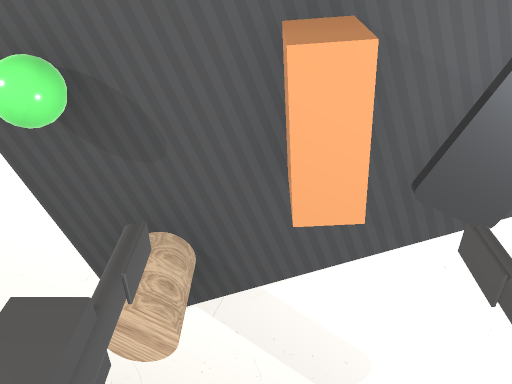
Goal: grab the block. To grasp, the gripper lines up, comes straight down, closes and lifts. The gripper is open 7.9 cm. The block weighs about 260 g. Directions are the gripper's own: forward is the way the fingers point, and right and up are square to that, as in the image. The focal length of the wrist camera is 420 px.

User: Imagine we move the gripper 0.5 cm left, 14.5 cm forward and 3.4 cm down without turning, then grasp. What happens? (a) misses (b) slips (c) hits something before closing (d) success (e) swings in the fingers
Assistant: c

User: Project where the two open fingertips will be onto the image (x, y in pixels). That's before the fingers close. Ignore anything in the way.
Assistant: (207, 130) and (341, 130)
